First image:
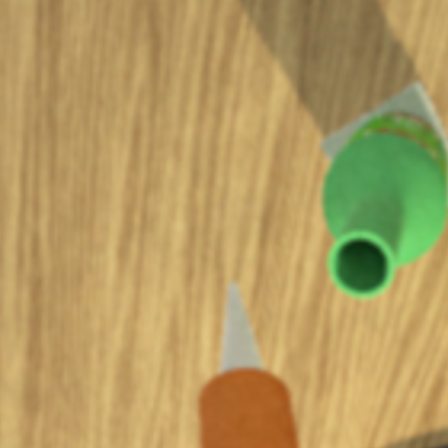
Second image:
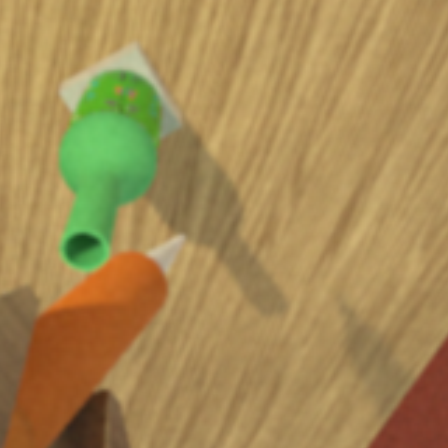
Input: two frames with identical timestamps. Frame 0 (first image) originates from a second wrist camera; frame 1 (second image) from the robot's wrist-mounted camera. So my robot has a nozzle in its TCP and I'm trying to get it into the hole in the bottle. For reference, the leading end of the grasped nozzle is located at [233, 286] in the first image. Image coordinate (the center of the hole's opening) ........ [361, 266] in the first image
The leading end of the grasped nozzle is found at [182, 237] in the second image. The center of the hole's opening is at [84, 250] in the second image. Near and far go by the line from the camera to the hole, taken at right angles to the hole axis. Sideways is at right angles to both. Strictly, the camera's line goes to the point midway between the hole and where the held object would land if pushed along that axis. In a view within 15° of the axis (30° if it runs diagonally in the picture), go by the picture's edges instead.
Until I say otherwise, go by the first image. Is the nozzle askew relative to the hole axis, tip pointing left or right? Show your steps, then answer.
Tip at [233, 286]
50 mm back along its center line: [247, 416]
If it were straight, that would be at [166, 368]
The difference has a component of 94.1 px right
At about 5.3 px/mm, that's 94.1 / 5.3 = 17.8 mm
Its back end leans asin(17.8 / 50) = 21° that way, so its tip points left
Answer: Left
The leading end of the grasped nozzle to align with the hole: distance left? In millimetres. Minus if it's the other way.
-23.6
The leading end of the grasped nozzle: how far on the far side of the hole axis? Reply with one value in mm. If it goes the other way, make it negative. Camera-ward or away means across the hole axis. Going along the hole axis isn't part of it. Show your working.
The first image: tip at [233, 286], hole at [361, 266]
The second image: tip at [182, 237], hole at [84, 250]
Let g be the gap along the axis, d the offset away from the first image's camera, and s the offset to the right in the first image
s ≈ -23.6 mm
In the first image it looks 17.0 mm out along the axis: 0.3 g + 0.93 d + 0.19 s = 17.0
In the second image it looks -11.8 mm out along the axis: 0.55 g - 0.8 d - 0.26 s = -11.8
Solving: g = 0.7 mm, d = 22.9 mm
Answer: 22.9
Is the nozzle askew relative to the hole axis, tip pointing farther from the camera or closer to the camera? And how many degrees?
3° closer
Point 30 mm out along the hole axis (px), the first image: [346, 306]
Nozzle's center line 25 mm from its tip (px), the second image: [158, 261]
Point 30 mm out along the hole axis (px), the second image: [70, 304]
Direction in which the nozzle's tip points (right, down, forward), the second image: [0.26, -0.26, 0.93]
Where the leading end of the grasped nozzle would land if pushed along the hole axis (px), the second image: [182, 237]
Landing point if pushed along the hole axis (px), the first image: [233, 285]
